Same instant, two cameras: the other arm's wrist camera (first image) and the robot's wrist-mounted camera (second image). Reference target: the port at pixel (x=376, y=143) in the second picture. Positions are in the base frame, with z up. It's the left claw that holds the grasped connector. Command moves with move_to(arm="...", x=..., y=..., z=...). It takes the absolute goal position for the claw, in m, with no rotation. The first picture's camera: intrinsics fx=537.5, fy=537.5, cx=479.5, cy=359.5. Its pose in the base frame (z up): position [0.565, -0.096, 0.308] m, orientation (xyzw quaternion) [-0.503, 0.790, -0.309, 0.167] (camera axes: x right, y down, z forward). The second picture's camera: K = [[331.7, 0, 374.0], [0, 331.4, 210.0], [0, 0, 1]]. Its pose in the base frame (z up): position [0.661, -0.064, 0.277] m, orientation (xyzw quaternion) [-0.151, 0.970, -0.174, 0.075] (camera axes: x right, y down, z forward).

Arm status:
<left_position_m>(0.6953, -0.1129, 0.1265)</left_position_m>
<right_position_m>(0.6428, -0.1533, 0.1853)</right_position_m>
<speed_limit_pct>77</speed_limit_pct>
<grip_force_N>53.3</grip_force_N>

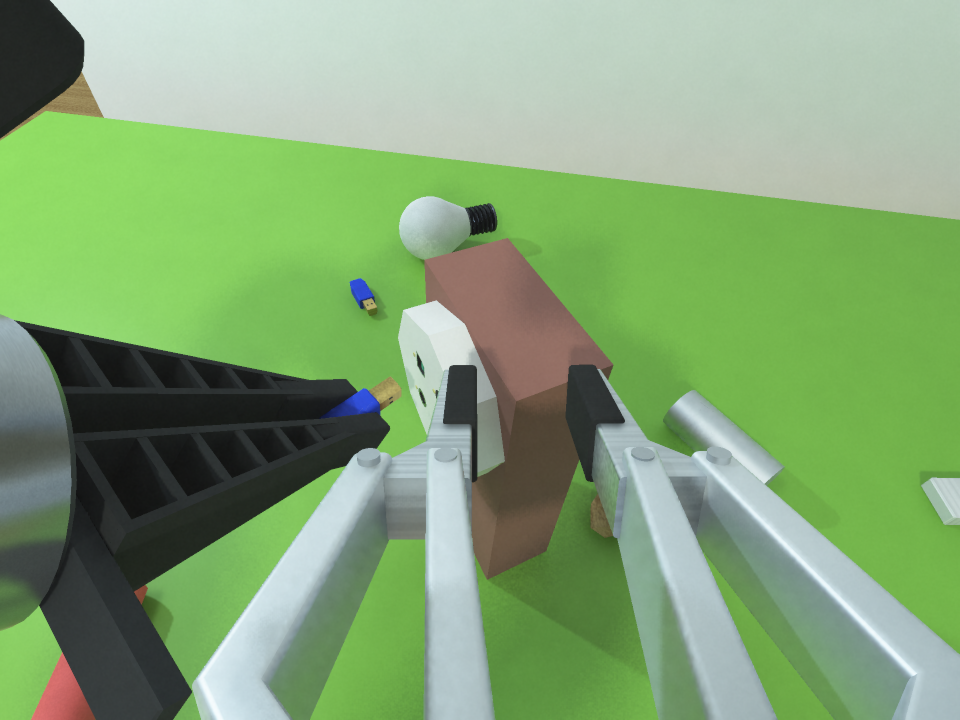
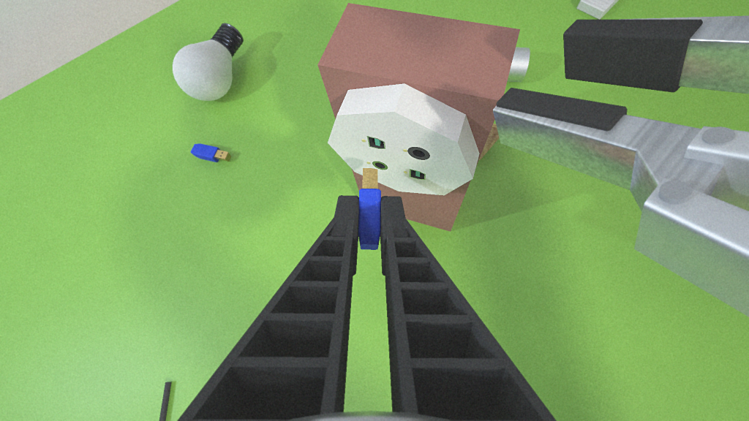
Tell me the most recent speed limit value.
77%

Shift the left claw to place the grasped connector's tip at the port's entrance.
move_to(arm="left", x=0.6948, y=-0.1239, z=0.1356)
